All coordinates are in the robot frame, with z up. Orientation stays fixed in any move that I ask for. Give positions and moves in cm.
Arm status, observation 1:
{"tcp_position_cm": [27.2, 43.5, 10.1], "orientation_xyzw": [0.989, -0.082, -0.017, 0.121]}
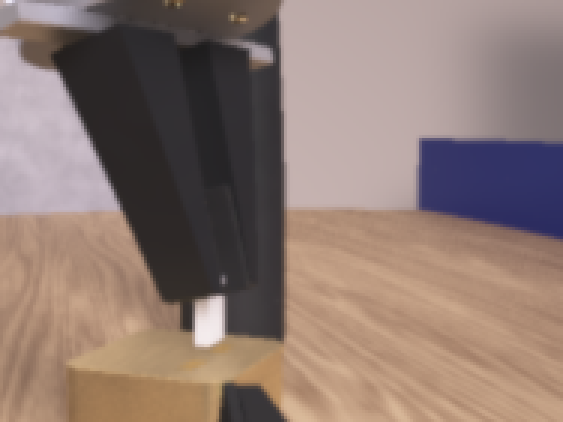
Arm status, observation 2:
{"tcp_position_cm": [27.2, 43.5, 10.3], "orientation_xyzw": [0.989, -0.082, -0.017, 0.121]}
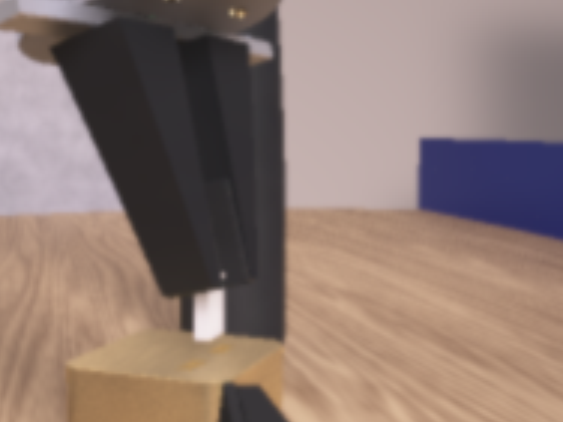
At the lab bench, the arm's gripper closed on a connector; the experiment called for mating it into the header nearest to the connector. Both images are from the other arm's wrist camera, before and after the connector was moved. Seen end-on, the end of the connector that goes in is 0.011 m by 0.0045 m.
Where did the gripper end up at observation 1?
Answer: [27.2, 43.5, 10.1]
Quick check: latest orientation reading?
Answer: [0.989, -0.082, -0.017, 0.121]
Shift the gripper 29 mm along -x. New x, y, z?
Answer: [24.3, 43.5, 10.3]
